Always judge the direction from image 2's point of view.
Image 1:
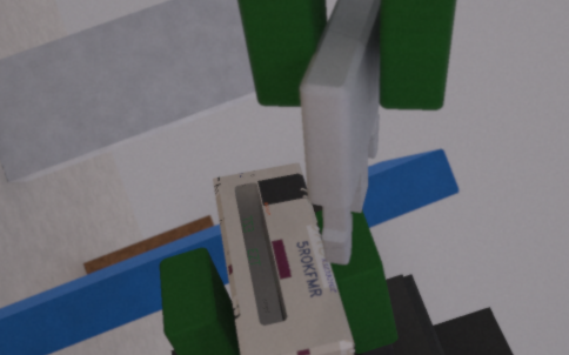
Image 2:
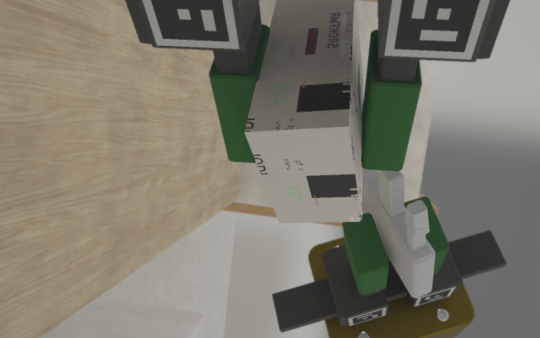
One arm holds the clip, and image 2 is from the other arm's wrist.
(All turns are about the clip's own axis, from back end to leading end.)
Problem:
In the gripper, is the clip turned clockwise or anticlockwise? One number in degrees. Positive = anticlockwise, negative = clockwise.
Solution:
8

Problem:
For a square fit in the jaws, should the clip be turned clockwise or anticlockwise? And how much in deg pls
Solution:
8° clockwise
